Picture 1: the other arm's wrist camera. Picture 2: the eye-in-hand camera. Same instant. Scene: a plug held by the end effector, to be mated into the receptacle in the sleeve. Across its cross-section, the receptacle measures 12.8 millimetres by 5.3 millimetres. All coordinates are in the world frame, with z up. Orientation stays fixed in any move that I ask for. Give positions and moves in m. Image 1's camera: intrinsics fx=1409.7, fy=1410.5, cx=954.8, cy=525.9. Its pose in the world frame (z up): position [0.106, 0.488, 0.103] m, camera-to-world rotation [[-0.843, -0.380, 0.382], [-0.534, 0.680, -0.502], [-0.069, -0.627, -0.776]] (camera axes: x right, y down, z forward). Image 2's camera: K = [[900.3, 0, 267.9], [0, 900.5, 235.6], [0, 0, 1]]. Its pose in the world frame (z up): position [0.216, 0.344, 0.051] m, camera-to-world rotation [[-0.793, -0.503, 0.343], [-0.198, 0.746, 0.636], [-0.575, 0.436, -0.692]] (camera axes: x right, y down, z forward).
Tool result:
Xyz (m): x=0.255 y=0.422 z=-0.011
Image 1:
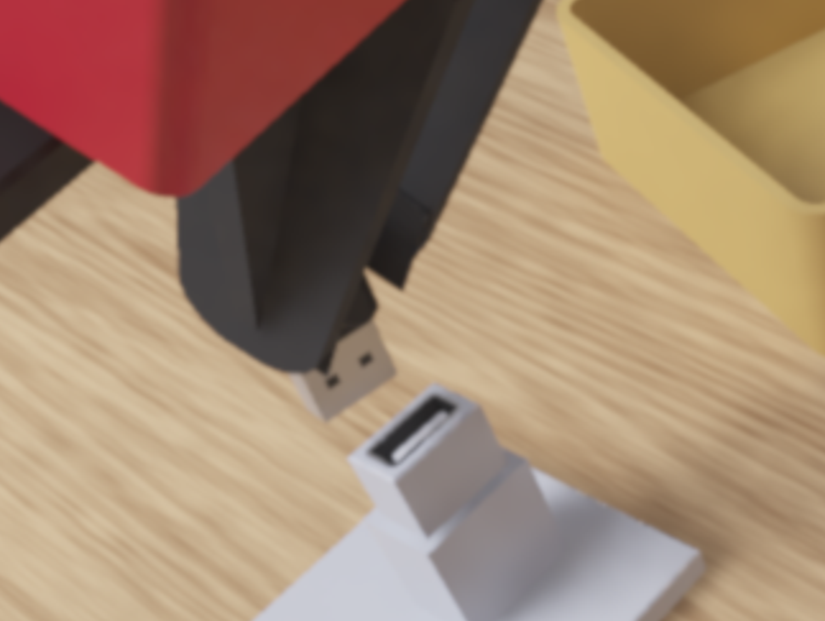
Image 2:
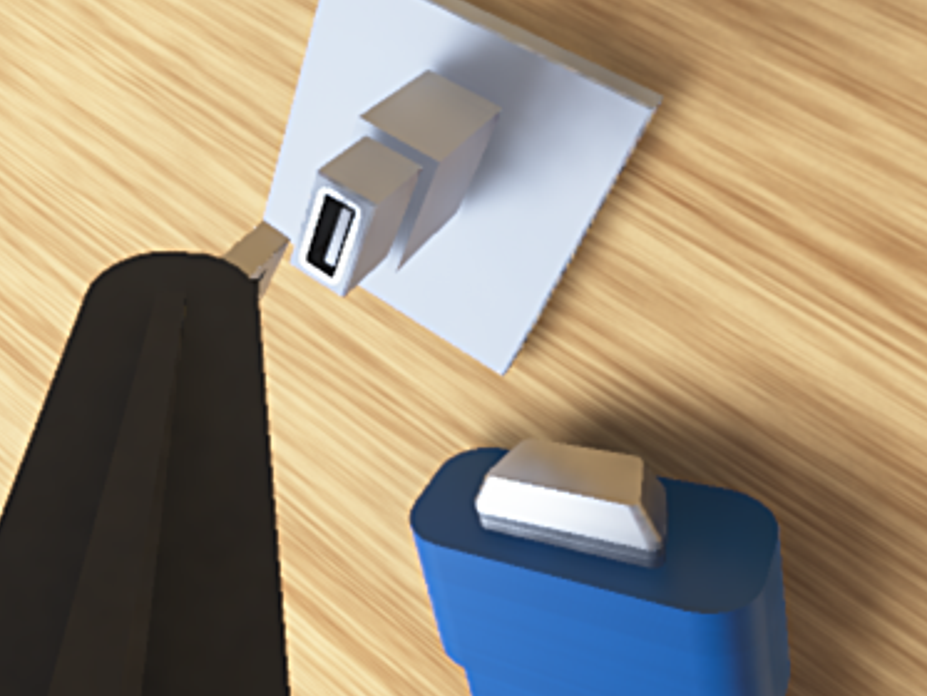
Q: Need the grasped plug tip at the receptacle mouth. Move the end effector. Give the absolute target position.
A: x=0.250 y=0.419 z=-0.019
